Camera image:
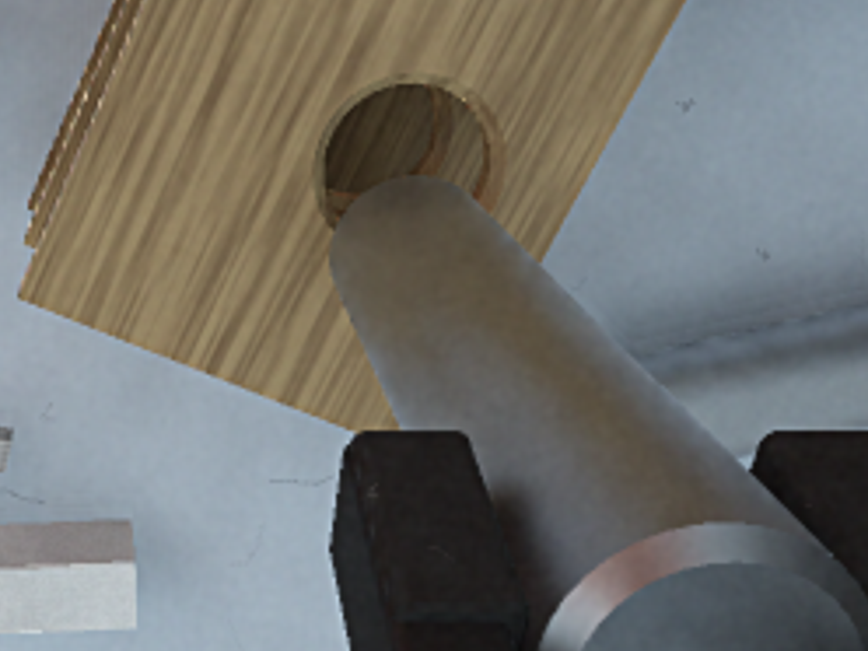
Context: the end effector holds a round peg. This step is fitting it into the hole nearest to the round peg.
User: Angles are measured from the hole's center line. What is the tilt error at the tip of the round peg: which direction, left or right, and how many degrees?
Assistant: Right, 3°
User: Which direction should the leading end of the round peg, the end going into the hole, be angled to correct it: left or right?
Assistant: left
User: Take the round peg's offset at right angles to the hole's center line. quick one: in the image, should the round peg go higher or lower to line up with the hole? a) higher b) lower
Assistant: a
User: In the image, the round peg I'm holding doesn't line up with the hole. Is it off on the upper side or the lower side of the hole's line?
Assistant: lower
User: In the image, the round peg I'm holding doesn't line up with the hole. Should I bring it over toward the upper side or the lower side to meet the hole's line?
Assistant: upper
